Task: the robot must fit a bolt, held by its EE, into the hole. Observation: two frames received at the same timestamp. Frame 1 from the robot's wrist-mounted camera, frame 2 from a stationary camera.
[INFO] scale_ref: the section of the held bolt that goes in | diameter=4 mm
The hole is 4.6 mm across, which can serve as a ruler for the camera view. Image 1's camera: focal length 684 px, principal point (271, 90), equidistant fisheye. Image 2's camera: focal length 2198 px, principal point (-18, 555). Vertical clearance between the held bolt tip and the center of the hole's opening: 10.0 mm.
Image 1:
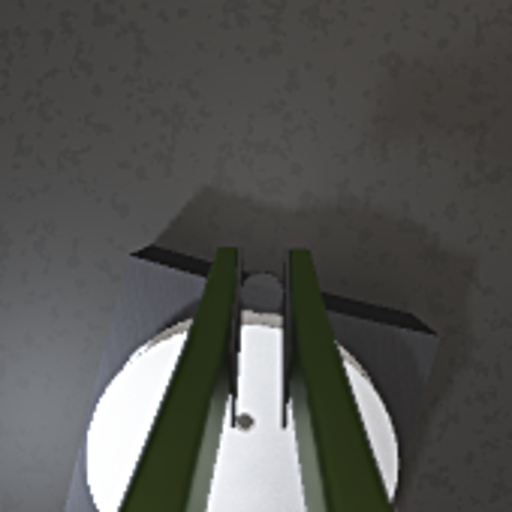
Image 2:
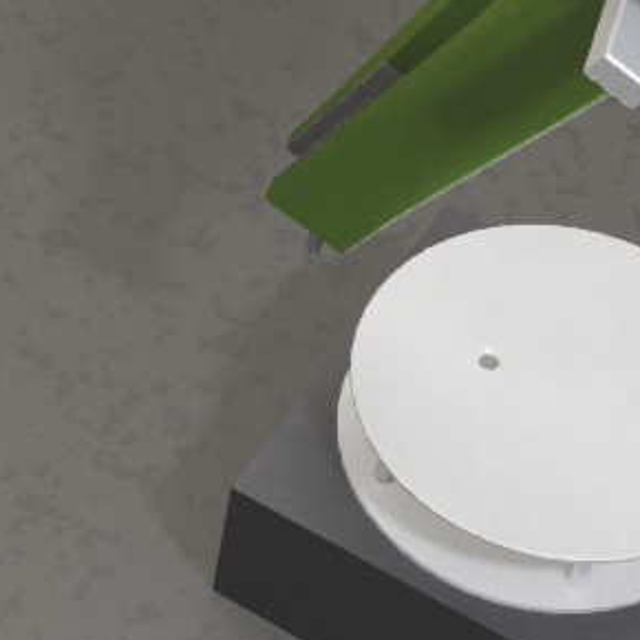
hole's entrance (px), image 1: (245, 422)
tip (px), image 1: (269, 279)
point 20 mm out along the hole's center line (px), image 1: (242, 447)
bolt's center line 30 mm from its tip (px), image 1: (262, 292)
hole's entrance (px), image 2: (489, 359)
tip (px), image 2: (311, 255)
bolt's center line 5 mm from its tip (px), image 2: (313, 242)
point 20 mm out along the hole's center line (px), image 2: (508, 302)
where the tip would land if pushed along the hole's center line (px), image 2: (305, 284)
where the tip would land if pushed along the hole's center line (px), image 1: (269, 274)
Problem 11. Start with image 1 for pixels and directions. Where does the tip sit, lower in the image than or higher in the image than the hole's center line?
higher
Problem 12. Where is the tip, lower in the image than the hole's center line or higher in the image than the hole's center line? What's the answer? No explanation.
higher
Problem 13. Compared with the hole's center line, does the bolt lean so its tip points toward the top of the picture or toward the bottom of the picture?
down
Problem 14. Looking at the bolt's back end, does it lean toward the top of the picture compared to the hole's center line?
yes
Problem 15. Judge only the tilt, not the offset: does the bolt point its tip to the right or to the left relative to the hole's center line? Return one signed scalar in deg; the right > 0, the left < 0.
3
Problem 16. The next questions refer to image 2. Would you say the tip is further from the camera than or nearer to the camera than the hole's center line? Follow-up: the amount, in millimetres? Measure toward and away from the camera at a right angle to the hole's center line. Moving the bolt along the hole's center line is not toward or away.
further, 8.5 mm
